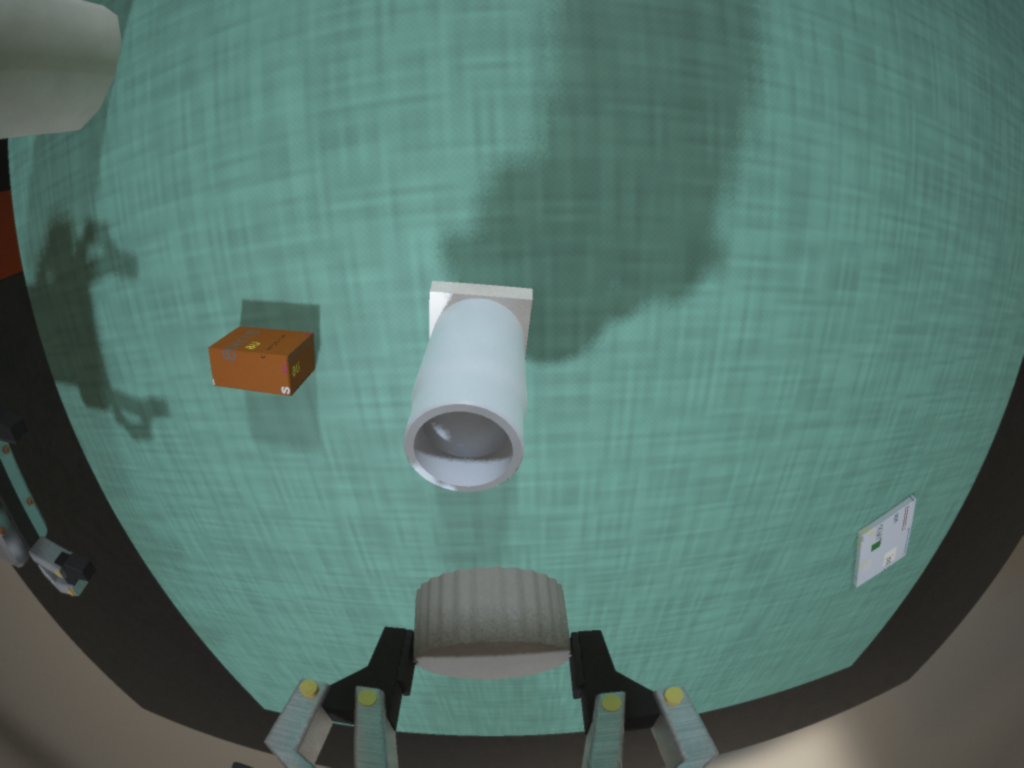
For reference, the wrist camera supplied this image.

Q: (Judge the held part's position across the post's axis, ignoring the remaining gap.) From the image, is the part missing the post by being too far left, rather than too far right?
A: No
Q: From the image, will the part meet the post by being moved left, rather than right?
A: Yes
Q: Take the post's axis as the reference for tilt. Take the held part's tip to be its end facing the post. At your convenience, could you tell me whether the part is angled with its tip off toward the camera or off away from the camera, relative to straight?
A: Toward
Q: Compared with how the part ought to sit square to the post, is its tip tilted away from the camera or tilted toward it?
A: Toward it
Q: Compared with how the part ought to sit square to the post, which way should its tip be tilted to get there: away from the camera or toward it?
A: Away from the camera
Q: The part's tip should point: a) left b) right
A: b
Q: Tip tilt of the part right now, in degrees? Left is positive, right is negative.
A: +4°
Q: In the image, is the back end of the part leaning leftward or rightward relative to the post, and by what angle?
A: Rightward, 4°
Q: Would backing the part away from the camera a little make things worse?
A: Yes
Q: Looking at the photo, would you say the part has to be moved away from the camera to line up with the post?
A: No
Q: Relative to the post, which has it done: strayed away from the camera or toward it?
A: away
